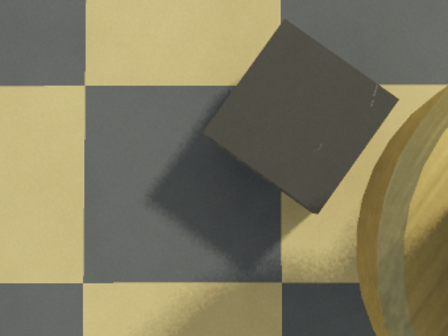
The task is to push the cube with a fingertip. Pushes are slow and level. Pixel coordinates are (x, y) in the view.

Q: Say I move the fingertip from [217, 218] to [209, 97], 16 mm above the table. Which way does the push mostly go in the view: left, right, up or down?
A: up

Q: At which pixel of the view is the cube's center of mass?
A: [299, 122]

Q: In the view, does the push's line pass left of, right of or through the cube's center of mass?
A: Left of it

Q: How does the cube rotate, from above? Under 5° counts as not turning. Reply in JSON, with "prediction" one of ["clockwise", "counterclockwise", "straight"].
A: {"prediction": "clockwise"}
